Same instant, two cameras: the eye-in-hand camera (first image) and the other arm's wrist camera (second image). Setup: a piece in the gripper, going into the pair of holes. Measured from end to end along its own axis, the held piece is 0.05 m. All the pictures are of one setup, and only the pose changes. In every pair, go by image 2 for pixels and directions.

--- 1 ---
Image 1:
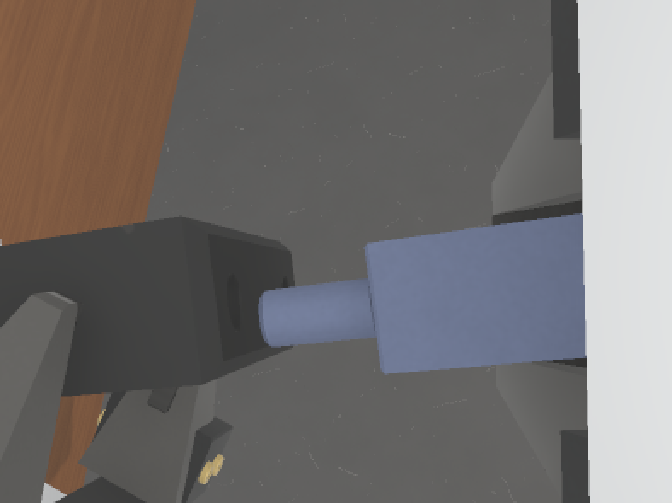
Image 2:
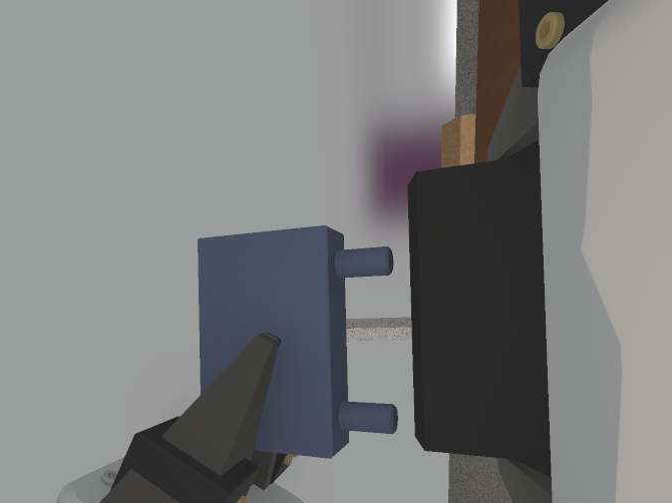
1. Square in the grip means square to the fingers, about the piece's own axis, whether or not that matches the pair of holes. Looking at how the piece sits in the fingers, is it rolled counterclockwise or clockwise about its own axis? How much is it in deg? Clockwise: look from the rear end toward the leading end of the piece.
0°
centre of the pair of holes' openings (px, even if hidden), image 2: (416, 309)

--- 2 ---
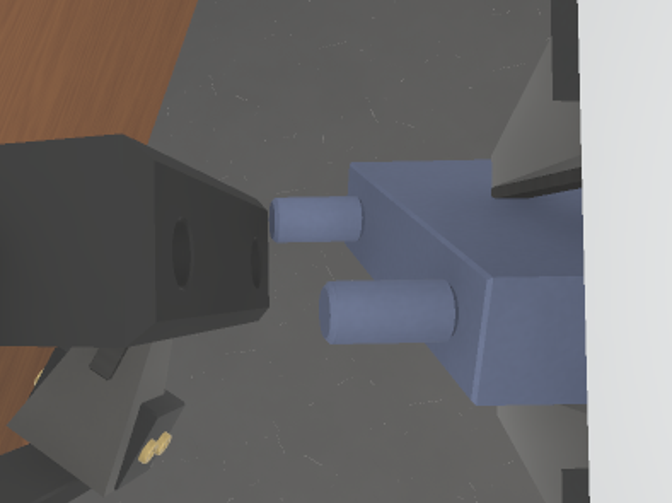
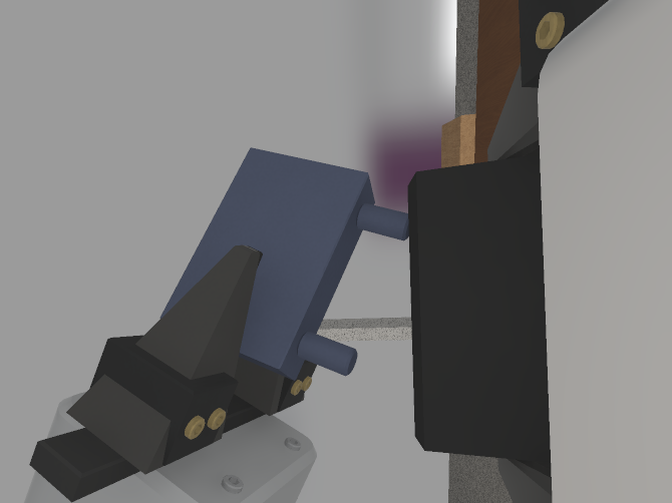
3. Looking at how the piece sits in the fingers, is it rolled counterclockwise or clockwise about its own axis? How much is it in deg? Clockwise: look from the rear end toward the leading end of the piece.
counterclockwise, 21°
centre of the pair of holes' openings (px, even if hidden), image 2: (416, 309)
